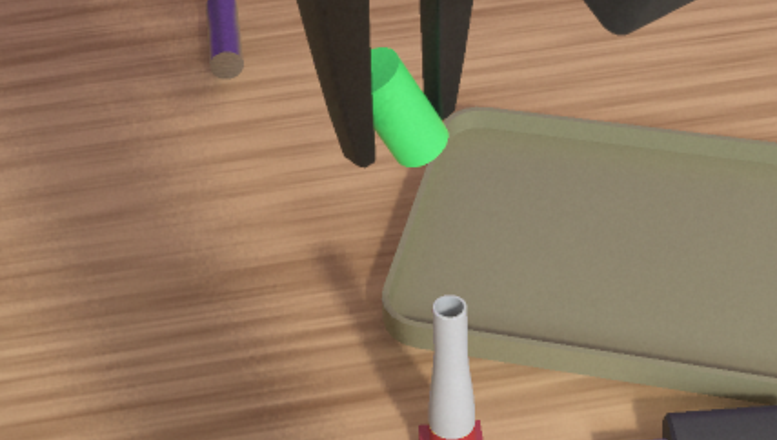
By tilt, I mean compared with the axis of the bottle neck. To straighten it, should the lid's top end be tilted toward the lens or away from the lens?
Away from the lens, 7 degrees.
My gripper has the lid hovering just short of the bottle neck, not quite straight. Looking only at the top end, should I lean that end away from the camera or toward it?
Away from the camera.
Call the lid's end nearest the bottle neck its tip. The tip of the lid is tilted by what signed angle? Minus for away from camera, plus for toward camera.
-7°
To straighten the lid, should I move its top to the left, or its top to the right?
Top to the right
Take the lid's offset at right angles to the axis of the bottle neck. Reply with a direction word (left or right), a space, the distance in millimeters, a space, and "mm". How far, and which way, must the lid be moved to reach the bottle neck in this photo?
right 7 mm
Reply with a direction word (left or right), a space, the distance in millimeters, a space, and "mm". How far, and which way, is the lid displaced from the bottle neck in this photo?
left 7 mm
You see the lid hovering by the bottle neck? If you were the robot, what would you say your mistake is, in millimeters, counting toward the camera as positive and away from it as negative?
+7 mm
